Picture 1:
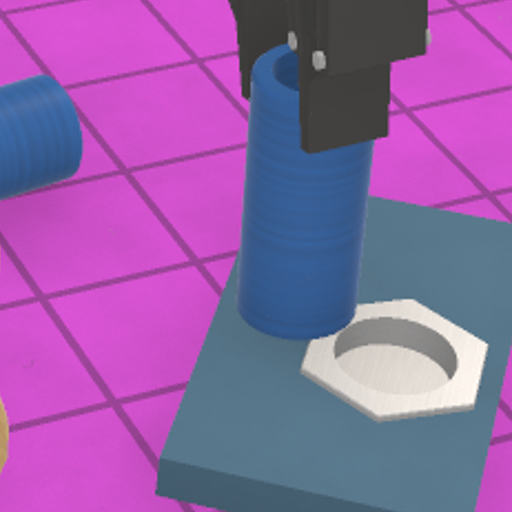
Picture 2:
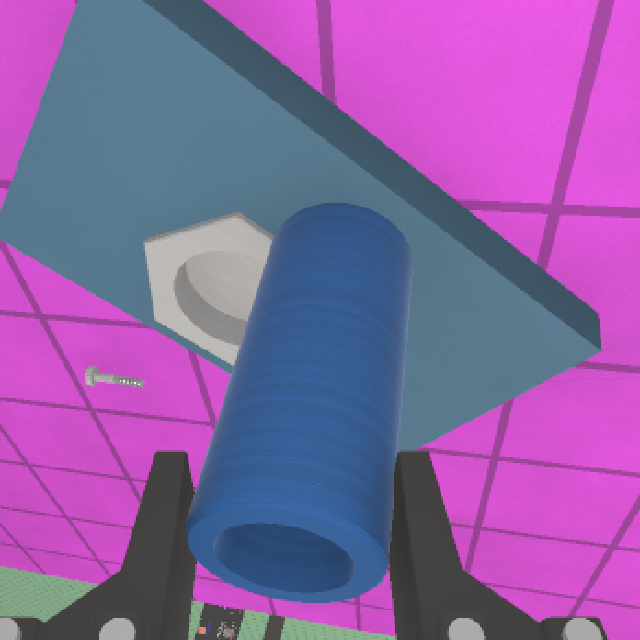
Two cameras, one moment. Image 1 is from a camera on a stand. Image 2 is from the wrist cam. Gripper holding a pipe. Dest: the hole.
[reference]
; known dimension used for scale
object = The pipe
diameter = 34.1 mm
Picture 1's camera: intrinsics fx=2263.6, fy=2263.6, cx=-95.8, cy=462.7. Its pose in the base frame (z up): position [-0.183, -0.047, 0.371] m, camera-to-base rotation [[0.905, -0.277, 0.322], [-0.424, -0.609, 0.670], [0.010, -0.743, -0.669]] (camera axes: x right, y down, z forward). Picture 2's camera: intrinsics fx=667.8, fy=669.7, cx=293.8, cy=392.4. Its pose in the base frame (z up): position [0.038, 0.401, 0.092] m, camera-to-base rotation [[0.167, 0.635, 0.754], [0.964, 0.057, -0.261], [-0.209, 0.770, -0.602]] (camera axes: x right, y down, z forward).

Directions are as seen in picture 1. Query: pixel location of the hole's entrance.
(395, 355)
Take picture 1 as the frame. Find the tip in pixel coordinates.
(296, 304)
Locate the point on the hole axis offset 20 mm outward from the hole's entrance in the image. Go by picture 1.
(406, 298)
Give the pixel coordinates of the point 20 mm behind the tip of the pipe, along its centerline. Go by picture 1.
(301, 247)
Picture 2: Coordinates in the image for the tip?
(340, 264)
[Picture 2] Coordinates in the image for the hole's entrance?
(236, 302)
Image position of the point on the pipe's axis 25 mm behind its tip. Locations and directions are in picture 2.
(326, 339)
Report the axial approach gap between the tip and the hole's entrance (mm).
1
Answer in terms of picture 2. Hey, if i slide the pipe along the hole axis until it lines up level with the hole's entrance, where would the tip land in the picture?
(341, 261)
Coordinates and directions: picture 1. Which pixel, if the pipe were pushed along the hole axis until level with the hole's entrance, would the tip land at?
(295, 307)
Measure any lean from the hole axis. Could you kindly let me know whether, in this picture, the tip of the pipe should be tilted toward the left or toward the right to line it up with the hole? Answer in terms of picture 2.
The tip should be tilted toward the right.
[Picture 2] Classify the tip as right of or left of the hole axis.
Right
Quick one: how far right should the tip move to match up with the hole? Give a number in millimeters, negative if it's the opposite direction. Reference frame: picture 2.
-22
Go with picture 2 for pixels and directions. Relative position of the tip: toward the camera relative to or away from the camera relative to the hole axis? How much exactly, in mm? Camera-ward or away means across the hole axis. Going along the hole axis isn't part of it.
25 mm toward
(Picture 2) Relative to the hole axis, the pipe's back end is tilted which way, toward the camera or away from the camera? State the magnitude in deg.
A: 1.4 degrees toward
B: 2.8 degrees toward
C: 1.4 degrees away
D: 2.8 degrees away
B
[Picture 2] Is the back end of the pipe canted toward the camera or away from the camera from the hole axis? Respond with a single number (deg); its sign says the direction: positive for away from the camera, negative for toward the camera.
-2.8
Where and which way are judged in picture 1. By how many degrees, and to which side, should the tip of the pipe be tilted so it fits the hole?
3.2° to the left
